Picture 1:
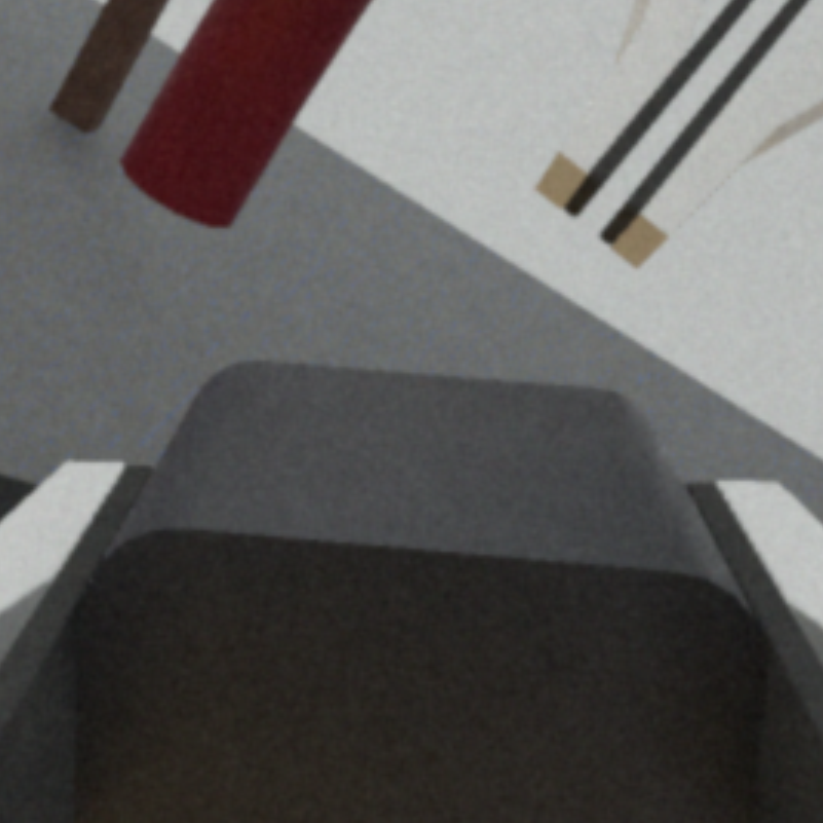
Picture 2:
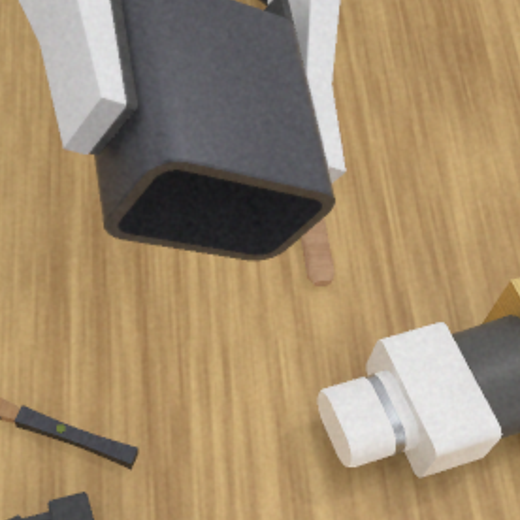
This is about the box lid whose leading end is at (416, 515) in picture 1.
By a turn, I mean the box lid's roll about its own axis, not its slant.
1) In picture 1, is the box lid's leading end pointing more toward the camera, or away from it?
Away
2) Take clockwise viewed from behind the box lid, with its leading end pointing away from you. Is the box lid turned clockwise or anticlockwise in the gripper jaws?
Clockwise
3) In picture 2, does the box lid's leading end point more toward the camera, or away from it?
Toward
